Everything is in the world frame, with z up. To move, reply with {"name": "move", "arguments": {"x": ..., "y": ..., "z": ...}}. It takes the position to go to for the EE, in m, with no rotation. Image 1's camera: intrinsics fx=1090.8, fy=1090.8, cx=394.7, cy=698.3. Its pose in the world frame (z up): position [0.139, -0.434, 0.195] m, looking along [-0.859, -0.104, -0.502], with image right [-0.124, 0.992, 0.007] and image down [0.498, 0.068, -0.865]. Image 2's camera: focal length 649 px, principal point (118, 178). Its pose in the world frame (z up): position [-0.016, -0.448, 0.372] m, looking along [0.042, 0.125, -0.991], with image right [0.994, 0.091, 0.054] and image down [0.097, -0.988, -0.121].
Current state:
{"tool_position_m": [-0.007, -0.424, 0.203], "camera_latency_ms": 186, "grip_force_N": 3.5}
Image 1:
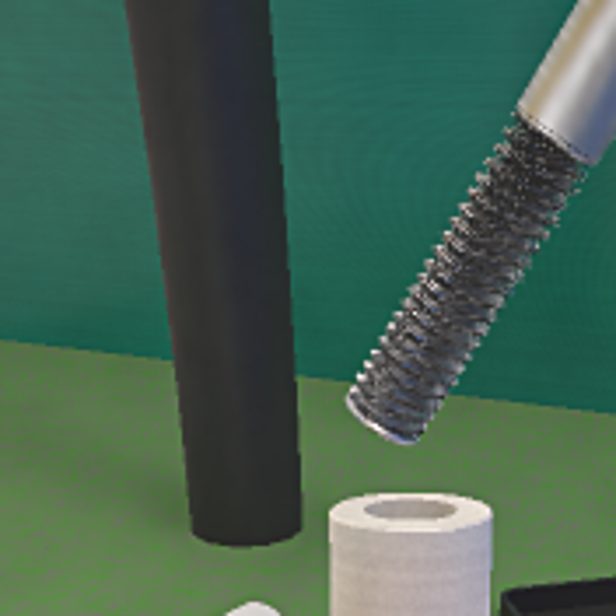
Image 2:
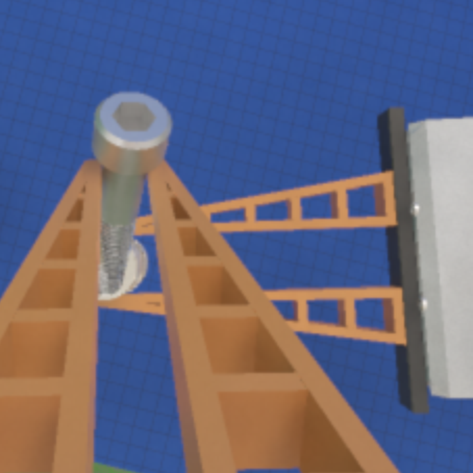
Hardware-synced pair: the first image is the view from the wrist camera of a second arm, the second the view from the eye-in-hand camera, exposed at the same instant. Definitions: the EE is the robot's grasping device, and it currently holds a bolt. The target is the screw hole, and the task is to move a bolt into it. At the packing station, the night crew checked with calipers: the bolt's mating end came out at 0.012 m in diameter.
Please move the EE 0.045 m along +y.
{"name": "move", "arguments": {"x": -0.007, "y": -0.379, "z": 0.203}}
